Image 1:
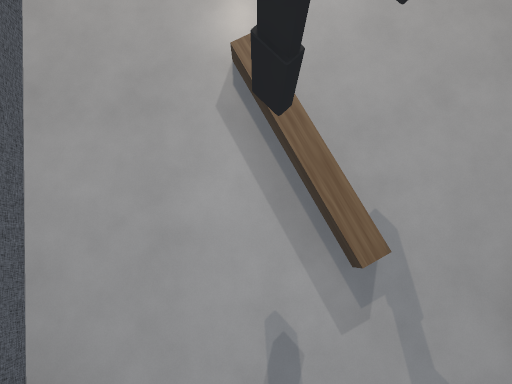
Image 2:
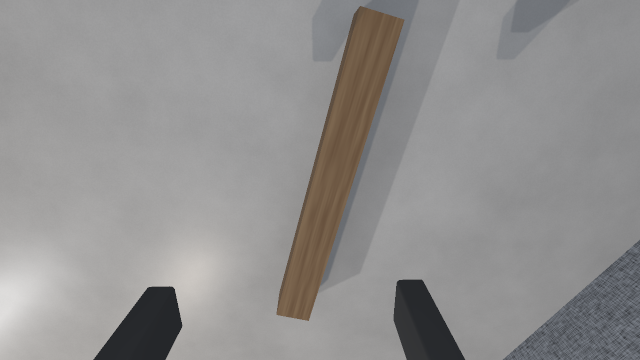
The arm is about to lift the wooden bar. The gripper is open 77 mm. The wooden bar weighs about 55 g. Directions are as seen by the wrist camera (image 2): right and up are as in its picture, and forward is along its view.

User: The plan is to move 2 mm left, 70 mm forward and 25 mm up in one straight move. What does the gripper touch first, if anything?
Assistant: Nothing

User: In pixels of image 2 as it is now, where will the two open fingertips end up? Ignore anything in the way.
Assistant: (230, 214) and (362, 211)

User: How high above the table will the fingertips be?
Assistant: 20 mm

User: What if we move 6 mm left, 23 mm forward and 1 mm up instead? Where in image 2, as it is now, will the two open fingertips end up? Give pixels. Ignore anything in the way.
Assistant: (190, 282) and (368, 277)

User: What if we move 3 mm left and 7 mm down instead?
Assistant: (170, 327) and (385, 321)
